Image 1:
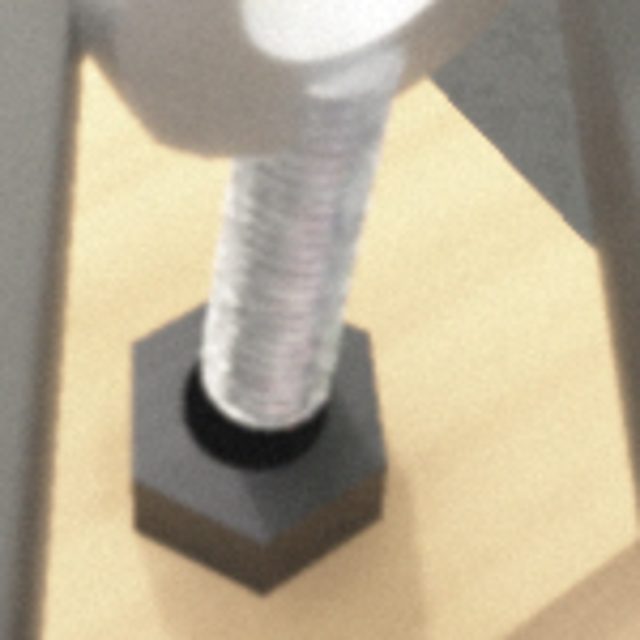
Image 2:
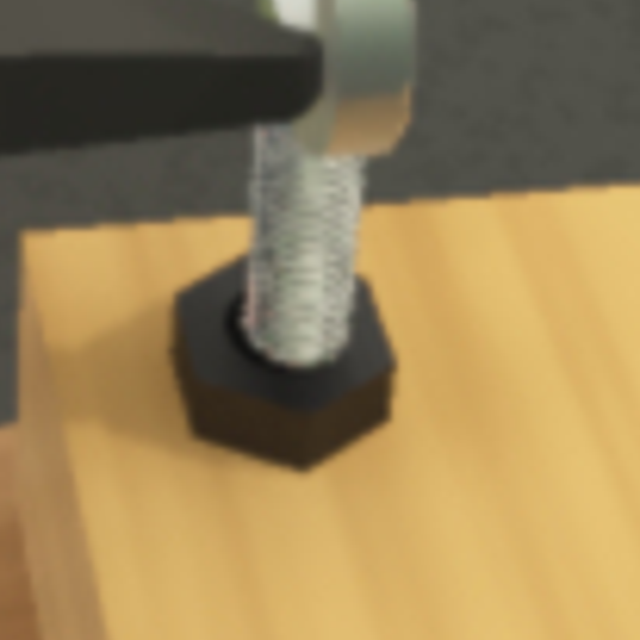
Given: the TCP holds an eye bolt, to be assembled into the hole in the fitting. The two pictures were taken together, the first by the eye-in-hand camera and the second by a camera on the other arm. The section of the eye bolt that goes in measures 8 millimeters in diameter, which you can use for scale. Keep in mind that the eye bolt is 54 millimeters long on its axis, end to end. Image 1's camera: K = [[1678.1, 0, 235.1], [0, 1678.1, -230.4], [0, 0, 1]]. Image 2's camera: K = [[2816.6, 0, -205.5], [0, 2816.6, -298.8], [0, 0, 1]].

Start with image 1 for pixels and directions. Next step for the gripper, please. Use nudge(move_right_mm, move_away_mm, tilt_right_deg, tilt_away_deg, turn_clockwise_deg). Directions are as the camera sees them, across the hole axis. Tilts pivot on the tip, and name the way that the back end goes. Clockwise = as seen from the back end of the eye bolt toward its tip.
nudge(-0.6, -1.3, -5, 0, 0)
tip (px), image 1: (265, 371)
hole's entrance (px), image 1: (254, 401)
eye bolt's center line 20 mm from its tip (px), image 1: (303, 166)
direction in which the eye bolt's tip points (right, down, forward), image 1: [-0.09, 0.78, 0.62]
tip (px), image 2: (297, 326)
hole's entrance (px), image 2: (283, 326)
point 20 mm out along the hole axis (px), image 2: (303, 132)
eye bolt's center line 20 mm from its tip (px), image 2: (309, 146)
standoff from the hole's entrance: 1 mm
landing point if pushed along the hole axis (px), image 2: (296, 338)
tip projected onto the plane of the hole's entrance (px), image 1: (265, 382)

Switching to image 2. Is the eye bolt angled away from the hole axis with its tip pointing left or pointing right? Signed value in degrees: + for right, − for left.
2
